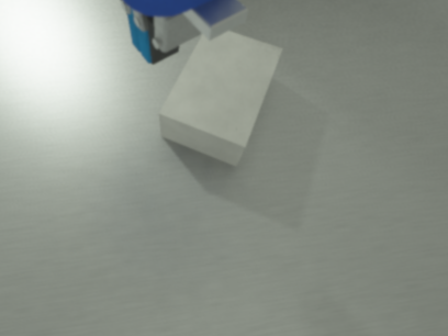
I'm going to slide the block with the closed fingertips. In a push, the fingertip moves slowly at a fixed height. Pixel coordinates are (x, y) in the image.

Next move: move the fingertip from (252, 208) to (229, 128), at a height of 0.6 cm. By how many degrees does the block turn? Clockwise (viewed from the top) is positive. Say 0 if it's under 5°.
0
